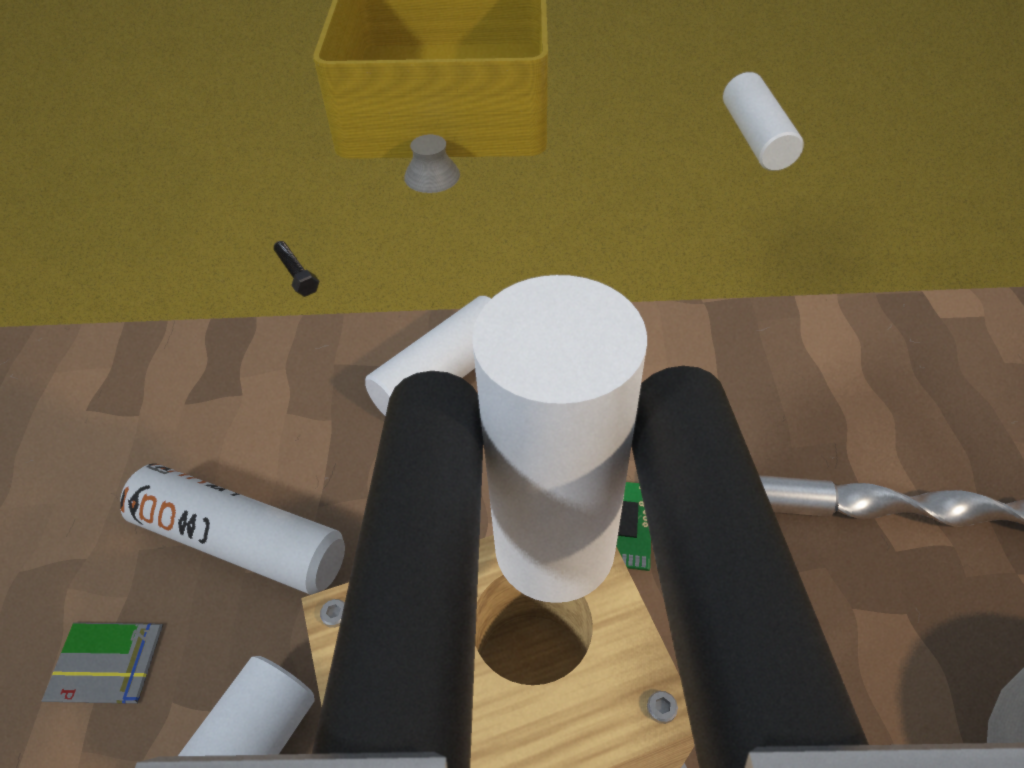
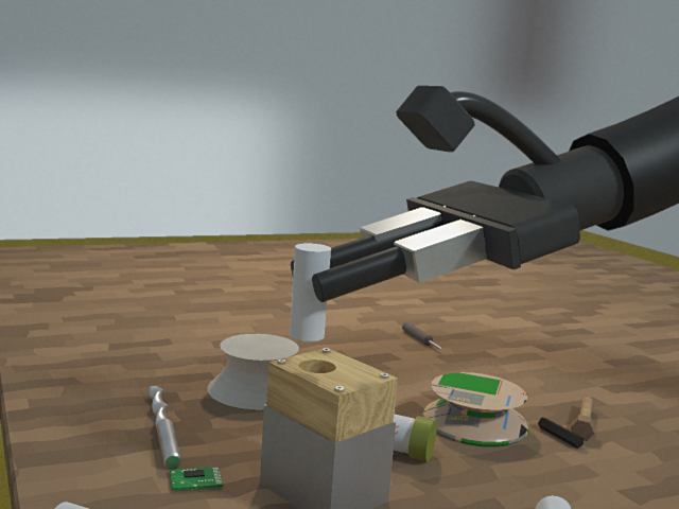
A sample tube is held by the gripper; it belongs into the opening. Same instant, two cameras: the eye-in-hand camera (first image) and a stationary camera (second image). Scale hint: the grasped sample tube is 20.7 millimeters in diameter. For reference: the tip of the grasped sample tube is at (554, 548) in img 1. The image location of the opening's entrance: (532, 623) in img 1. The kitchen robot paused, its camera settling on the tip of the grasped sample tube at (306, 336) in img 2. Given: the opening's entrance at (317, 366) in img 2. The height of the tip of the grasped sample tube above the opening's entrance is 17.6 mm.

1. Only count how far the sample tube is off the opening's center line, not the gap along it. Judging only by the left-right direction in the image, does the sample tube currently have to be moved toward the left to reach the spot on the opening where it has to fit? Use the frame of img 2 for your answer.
No
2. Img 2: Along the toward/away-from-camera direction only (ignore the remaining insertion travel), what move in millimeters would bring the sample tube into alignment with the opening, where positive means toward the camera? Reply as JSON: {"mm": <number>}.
{"mm": 1.2}
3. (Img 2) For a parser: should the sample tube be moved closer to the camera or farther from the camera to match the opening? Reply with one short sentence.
It should be moved closer to the camera.
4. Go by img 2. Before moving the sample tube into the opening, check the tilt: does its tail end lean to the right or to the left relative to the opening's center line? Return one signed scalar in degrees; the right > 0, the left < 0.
0
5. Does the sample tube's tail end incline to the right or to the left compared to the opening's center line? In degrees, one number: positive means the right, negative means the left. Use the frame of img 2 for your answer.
0
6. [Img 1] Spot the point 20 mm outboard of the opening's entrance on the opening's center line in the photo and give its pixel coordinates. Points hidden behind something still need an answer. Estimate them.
(531, 576)
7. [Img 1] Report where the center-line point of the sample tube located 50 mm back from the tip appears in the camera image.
(558, 360)
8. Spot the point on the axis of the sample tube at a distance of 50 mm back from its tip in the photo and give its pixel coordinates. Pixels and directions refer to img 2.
(312, 255)
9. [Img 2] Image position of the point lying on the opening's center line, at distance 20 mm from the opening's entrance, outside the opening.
(319, 334)
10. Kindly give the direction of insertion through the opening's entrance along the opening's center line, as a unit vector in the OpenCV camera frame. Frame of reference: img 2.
[-0.07, 0.97, 0.21]
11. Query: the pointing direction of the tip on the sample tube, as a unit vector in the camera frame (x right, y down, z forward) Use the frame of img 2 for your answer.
[-0.08, 0.97, 0.22]
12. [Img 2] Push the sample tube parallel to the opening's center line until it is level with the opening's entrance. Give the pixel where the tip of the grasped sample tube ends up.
(304, 364)
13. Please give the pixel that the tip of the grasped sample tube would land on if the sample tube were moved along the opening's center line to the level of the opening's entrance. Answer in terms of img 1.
(553, 590)
